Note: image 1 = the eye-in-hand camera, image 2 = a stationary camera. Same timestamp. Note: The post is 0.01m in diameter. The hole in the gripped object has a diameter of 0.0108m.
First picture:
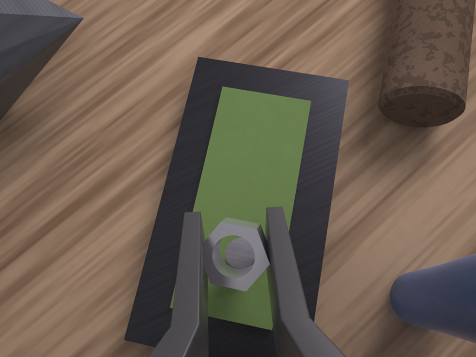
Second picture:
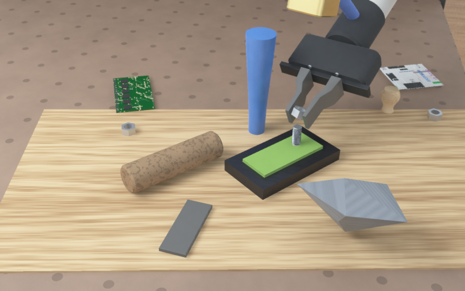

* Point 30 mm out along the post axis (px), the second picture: [299, 103]

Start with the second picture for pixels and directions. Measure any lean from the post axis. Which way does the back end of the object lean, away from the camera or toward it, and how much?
Away from the camera, 12 degrees.
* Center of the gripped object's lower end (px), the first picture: [238, 249]
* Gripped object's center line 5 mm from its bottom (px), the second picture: [300, 112]
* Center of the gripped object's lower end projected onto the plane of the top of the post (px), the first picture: [240, 254]
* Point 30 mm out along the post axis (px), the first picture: [235, 240]
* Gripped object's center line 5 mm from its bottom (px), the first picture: [235, 253]
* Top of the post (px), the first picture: [240, 253]
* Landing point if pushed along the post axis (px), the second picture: [297, 126]

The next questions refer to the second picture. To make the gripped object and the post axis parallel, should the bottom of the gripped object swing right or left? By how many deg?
Right, 16 degrees
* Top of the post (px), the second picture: [297, 126]
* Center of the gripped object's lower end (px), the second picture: [298, 116]

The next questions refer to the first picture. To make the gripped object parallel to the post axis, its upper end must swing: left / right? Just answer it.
Right

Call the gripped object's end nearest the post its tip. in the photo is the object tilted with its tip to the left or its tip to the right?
right
